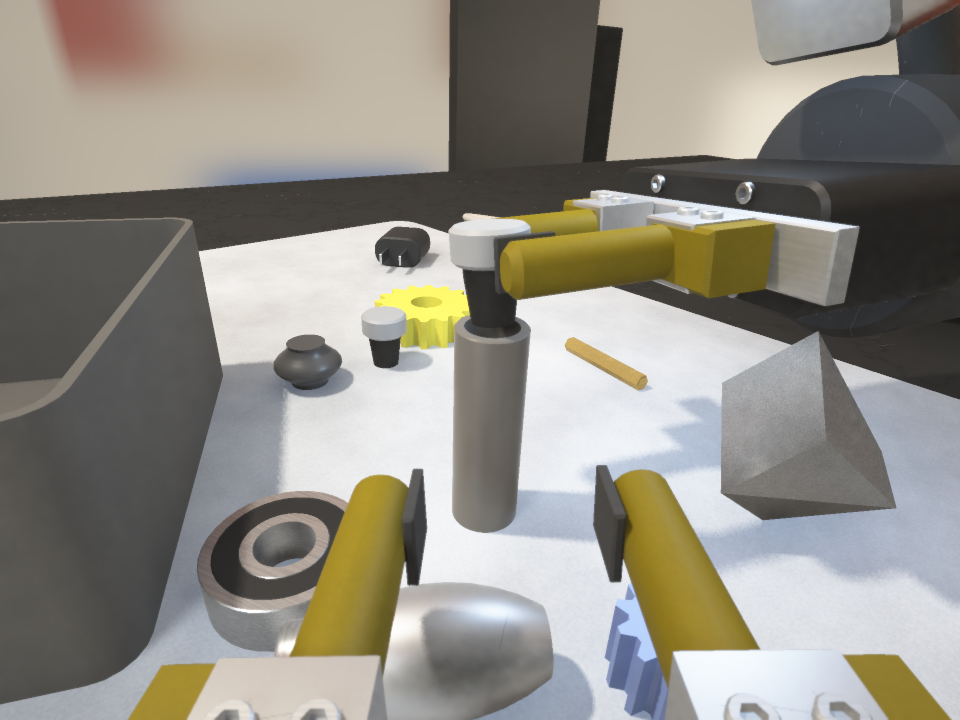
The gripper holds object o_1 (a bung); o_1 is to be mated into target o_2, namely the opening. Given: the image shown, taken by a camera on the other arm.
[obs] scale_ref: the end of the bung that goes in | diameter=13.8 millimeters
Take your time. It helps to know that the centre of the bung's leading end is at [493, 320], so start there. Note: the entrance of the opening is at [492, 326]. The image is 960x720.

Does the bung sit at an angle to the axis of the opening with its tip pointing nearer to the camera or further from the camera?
Nearer
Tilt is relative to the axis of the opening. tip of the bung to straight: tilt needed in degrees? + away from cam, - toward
+4°
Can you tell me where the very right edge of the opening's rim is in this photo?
[521, 327]
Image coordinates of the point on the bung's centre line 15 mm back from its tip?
[490, 261]
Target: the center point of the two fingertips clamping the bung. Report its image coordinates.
[480, 257]
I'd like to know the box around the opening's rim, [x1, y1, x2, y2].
[464, 315, 521, 338]
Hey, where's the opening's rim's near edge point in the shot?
[492, 338]
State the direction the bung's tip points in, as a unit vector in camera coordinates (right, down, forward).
[0.05, 0.93, 0.37]
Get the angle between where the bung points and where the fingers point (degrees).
90
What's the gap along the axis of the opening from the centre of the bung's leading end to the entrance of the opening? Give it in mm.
1.5 mm
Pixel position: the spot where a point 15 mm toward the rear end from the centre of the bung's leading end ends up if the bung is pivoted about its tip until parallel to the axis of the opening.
[495, 263]
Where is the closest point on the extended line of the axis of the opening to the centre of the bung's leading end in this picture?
[492, 320]
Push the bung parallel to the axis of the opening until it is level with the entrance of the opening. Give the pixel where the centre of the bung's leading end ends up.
[492, 326]
